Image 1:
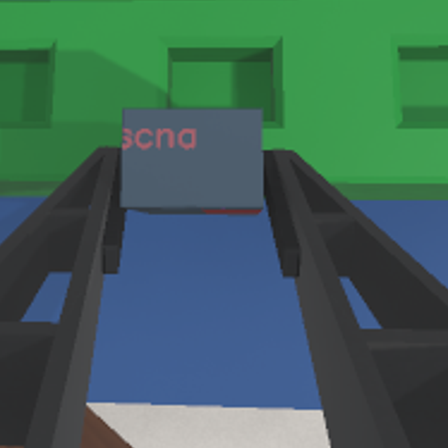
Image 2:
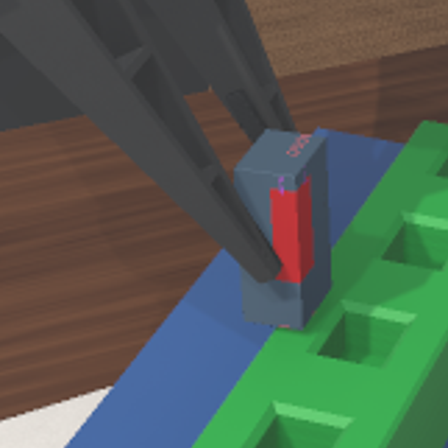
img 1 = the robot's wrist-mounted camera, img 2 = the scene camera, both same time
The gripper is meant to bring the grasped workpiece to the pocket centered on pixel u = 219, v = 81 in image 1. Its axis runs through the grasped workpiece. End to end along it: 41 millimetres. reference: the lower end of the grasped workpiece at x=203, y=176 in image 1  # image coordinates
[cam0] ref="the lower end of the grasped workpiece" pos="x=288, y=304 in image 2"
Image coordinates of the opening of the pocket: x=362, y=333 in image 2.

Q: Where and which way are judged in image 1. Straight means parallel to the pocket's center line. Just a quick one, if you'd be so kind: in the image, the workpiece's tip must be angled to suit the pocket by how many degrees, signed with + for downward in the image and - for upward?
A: +3°
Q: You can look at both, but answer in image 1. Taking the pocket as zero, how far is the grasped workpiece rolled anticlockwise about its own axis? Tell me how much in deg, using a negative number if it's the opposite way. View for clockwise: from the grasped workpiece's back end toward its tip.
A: 0
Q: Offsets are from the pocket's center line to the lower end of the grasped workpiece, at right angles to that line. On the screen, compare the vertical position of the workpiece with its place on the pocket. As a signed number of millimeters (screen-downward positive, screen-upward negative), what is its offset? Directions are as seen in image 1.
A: +20.3 mm
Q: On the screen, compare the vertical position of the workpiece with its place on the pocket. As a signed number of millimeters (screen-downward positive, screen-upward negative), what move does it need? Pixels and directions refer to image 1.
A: -20.3 mm
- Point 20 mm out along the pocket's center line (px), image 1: x=217, y=55
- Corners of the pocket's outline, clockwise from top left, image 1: x=167, y=45, x=273, y=44, x=274, y=119, x=165, y=119
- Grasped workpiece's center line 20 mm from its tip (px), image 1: x=198, y=168
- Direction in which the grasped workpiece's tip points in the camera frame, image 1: [0.09, 0.20, 0.98]
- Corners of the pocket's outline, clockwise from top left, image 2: x=345, y=304, x=408, y=317, x=379, y=363, x=315, y=350
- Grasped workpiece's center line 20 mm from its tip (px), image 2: x=284, y=231
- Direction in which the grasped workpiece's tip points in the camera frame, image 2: [0.00, 0.80, 0.60]
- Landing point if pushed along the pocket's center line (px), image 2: x=288, y=310
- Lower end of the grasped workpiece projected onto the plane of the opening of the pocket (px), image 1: x=204, y=177
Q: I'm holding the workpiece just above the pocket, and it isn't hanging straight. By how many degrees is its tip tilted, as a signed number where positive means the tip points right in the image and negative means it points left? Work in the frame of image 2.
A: 3°
